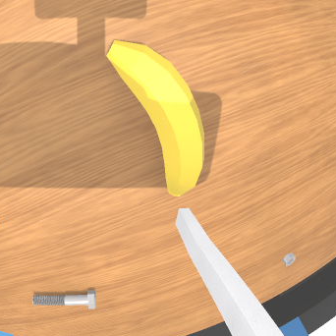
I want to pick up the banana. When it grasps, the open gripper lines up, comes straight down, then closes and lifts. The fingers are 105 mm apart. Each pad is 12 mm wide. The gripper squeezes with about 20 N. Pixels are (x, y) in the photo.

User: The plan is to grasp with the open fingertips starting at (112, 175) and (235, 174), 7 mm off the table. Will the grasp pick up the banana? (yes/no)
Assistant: yes
